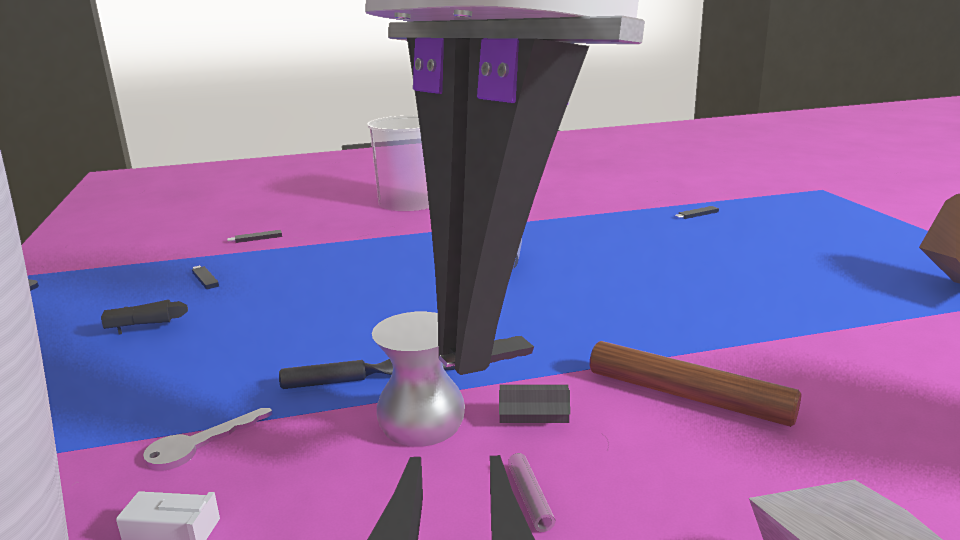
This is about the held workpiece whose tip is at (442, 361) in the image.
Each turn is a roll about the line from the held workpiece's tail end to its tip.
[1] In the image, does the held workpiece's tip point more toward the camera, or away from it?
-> toward
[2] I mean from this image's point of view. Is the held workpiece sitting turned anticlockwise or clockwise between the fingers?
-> clockwise
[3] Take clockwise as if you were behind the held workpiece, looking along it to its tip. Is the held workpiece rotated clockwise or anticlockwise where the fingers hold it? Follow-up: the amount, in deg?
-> 12.8° anticlockwise
